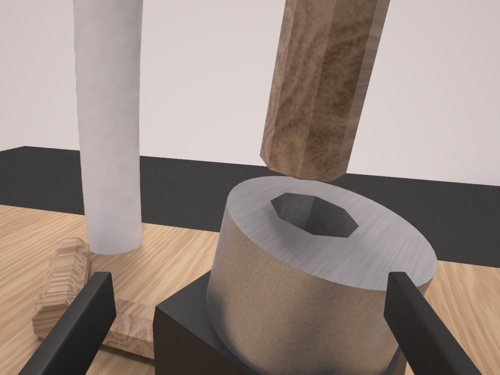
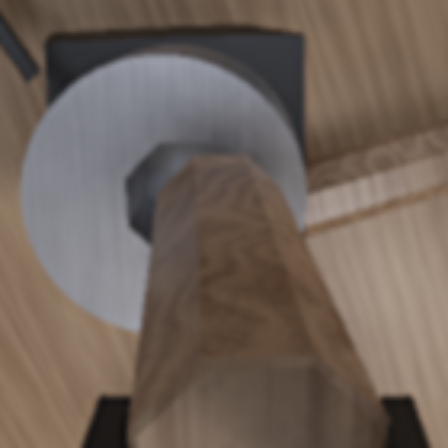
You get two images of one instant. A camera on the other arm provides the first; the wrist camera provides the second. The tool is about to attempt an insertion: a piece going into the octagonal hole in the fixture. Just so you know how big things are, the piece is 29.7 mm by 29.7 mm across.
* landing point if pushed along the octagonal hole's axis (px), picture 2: (222, 198)
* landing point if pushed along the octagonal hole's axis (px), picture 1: (290, 203)
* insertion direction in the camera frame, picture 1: [-0.22, 0.89, 0.39]

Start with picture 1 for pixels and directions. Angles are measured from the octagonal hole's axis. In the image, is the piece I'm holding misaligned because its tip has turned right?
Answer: Yes
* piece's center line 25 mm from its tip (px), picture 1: (316, 98)
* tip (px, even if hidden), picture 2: (220, 214)
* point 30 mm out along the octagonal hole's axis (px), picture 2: (174, 235)
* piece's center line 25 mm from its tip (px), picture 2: (224, 245)

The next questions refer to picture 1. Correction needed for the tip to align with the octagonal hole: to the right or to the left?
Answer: right

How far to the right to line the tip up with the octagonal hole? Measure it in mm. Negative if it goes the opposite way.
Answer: 9.5
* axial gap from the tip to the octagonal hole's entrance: 15.2 mm
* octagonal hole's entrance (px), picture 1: (314, 213)
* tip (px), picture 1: (301, 166)
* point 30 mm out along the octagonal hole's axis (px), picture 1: (339, 137)
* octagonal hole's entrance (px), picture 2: (185, 201)

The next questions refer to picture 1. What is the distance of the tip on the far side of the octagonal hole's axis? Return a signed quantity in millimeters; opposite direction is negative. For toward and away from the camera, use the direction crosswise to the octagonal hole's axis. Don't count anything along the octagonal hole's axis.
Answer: 2.5
